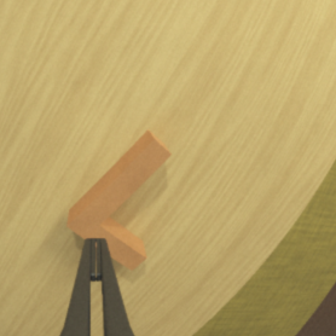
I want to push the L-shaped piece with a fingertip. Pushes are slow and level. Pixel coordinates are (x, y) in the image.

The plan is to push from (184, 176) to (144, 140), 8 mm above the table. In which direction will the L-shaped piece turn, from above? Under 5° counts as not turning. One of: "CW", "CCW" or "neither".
CCW
